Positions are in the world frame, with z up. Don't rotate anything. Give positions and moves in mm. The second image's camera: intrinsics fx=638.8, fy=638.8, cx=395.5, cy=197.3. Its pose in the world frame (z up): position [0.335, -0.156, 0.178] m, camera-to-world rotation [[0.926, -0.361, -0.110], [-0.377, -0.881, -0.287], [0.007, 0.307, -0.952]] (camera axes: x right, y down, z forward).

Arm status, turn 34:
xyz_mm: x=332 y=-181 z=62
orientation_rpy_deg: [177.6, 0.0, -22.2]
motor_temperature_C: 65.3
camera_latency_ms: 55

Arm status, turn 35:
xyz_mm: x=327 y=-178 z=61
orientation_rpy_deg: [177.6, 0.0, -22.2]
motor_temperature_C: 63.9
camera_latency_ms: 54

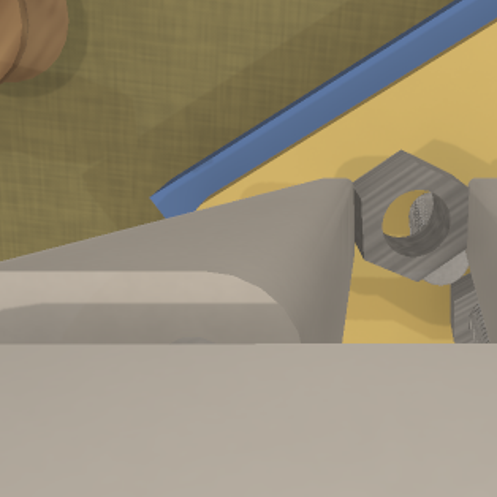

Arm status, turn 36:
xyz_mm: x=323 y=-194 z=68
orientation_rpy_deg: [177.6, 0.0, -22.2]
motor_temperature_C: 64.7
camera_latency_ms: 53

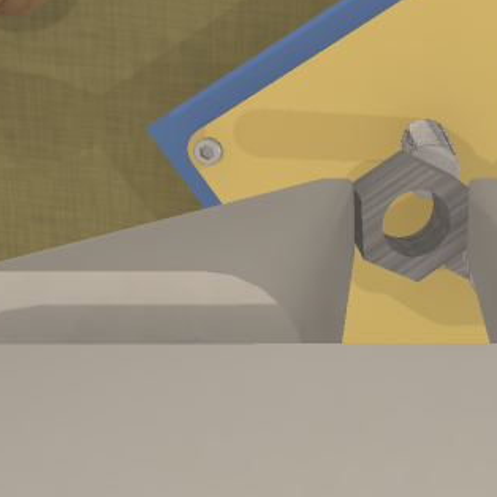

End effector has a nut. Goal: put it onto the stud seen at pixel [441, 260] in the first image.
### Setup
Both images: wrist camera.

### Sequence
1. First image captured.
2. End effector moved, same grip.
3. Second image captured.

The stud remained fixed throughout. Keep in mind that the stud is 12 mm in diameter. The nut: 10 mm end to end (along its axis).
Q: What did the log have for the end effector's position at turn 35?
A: x=327 y=-178 z=61
